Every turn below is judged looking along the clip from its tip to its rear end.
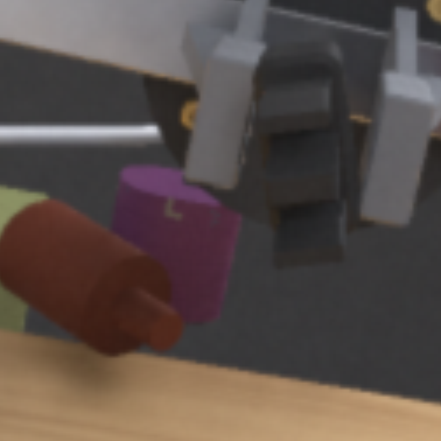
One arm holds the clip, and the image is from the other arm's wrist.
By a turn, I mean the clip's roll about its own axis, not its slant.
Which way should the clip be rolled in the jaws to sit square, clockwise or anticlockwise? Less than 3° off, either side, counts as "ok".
Clockwise
